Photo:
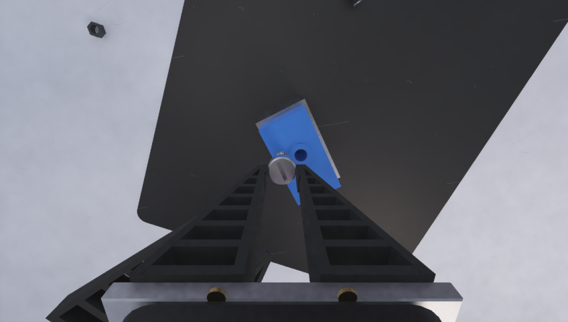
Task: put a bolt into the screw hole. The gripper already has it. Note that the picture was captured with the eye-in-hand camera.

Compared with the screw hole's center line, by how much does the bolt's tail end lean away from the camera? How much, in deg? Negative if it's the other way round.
-4
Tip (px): (281, 157)
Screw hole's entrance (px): (300, 155)
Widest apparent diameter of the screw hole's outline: 13 px
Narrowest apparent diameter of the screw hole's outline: 12 px
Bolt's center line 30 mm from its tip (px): (282, 167)
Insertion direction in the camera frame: [0.00, -0.31, 0.95]
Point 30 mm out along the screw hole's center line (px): (304, 168)
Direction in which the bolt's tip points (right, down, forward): [0.00, -0.24, 0.97]
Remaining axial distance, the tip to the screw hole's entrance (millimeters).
Can't tell exactly at this size: about 0 to 12 mm. A closer look would settle it.
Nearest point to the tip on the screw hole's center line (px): (301, 155)
